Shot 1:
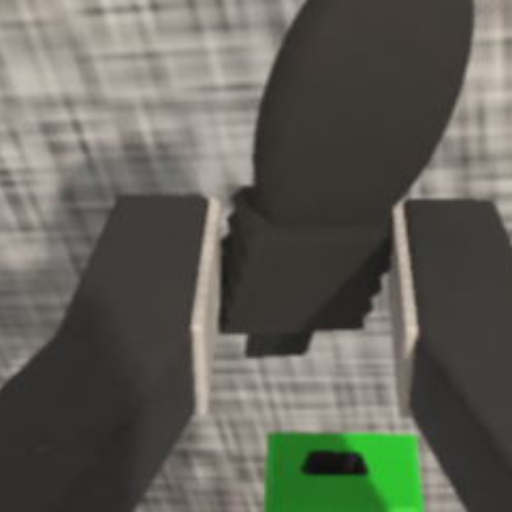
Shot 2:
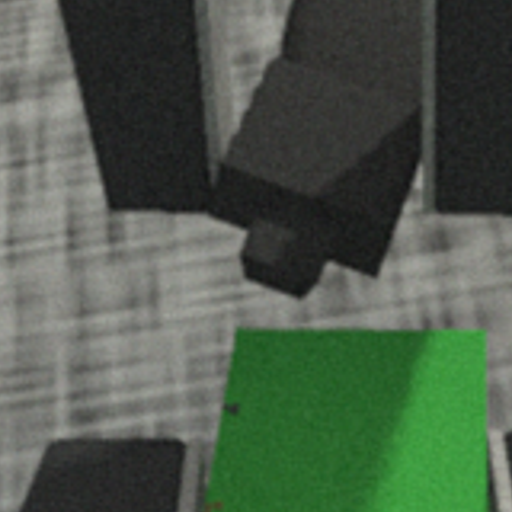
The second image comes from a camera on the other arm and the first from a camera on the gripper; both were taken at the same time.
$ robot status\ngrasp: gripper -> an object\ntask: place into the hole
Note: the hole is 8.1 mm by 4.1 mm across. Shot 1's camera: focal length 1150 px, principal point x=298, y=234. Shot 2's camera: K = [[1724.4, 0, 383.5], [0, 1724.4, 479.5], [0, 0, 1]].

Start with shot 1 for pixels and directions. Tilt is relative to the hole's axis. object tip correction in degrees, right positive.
13
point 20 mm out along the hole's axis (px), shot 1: x=339, y=328
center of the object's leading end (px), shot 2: x=275, y=279
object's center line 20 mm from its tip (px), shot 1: x=317, y=221
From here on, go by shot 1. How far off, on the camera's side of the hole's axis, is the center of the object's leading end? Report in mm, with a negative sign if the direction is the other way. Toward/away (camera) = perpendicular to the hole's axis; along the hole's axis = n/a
-0.5
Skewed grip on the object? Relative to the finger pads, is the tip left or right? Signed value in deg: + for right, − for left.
-13
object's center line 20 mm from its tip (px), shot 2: x=342, y=122
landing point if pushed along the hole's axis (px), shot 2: x=256, y=407
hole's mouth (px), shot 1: x=334, y=462
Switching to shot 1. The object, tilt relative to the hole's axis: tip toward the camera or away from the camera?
away
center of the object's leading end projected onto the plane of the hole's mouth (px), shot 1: x=273, y=459
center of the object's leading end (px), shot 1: x=272, y=346
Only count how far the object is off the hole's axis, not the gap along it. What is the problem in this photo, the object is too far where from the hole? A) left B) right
A
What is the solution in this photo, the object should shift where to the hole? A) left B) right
B
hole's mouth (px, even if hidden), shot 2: x=351, y=404
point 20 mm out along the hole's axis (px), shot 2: x=364, y=256
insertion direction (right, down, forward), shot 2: [-0.04, 0.66, -0.75]
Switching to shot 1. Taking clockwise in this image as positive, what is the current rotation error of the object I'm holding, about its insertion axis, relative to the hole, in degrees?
-16°
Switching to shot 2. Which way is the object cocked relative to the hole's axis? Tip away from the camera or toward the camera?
away
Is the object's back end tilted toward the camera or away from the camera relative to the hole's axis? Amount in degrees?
toward, 14 degrees
